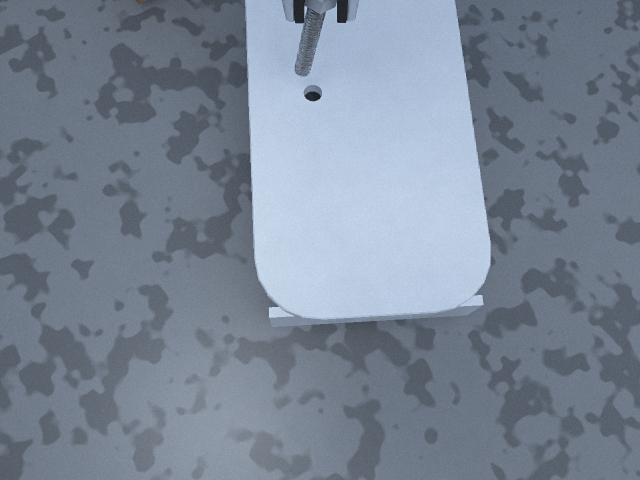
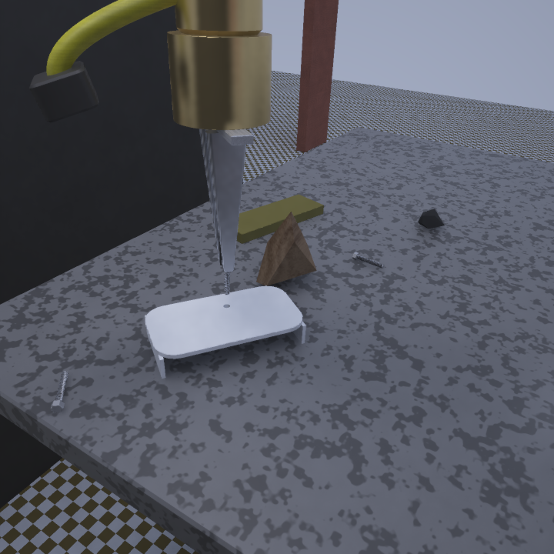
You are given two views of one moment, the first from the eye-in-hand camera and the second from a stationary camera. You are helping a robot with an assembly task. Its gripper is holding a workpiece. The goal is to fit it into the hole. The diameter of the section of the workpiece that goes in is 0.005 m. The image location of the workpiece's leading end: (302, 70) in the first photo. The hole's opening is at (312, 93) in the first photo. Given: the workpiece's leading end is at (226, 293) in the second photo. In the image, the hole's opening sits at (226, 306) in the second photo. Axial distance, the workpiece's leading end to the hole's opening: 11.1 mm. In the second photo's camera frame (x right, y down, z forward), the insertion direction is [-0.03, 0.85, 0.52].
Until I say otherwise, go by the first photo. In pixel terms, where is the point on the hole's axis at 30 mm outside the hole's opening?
(314, 35)
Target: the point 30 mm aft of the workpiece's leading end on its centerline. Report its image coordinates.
(317, 6)
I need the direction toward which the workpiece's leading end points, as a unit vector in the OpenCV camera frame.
[-0.15, 0.27, 0.95]
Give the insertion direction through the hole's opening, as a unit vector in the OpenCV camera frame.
[-0.03, 0.28, 0.96]
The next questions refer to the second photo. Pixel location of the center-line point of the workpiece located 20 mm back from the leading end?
(227, 275)
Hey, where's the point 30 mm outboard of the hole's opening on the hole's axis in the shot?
(226, 277)
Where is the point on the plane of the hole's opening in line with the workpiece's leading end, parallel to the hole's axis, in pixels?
(227, 303)
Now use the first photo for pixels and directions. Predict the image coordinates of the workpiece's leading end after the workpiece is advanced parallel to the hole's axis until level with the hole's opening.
(302, 89)
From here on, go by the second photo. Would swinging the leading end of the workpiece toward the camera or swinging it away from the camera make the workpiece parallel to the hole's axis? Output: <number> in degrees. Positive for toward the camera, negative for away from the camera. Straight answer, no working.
7
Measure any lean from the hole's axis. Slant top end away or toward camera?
away
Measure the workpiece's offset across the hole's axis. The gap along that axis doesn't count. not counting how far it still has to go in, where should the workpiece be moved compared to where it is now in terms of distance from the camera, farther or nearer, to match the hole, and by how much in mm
nearer, 3.6 mm
